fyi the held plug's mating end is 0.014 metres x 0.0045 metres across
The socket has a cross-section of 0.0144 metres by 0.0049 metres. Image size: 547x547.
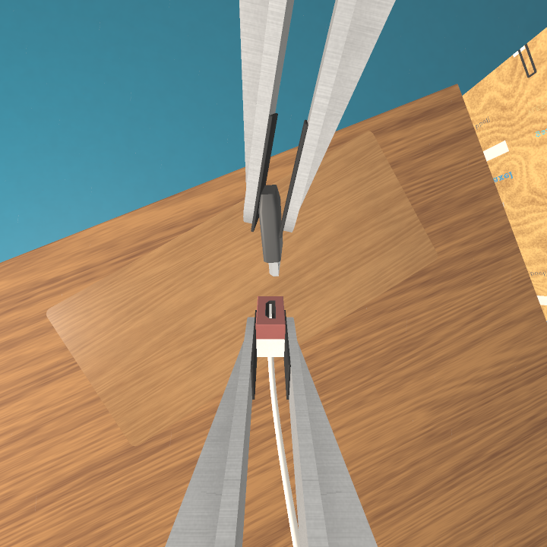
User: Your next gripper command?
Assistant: Tilt the held plug's tail end 4.4° right, pivoting on its tip. Twist it 5.7° counterclockwise, as seen from its tail end. Move the held plug 2.2 mm left and 1.7 mm toward the camera. Then slide it straight in.
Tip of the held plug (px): x=275, y=268
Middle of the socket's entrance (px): x=270, y=309
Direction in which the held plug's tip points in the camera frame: [0.08, 0.83, 0.55]
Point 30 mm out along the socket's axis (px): x=270, y=259
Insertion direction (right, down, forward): [0.00, 0.85, 0.53]
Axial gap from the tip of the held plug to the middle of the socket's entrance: 24.2 mm
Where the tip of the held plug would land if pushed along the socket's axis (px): x=274, y=307
